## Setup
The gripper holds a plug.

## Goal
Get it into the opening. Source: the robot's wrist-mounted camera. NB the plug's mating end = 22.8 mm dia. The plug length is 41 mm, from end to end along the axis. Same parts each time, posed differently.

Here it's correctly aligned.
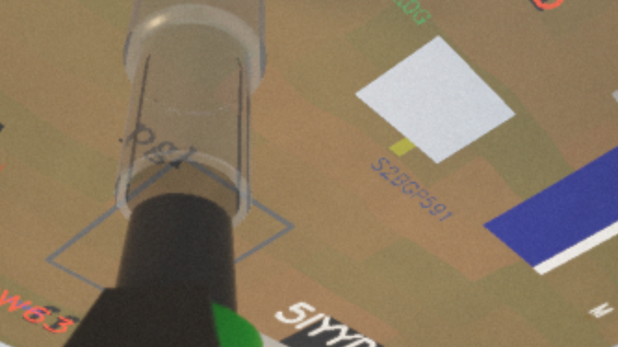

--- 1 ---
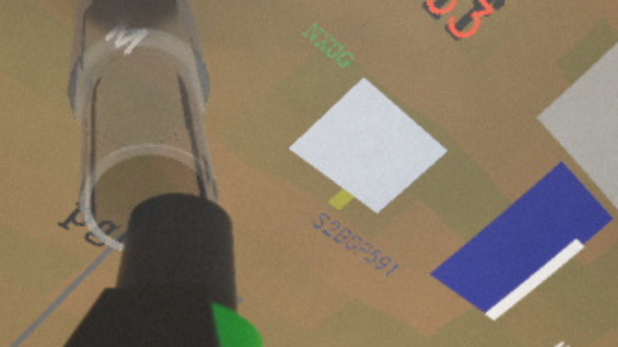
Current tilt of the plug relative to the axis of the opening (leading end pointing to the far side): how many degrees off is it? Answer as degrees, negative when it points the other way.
-11

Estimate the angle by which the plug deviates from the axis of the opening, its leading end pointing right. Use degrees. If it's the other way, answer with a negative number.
9
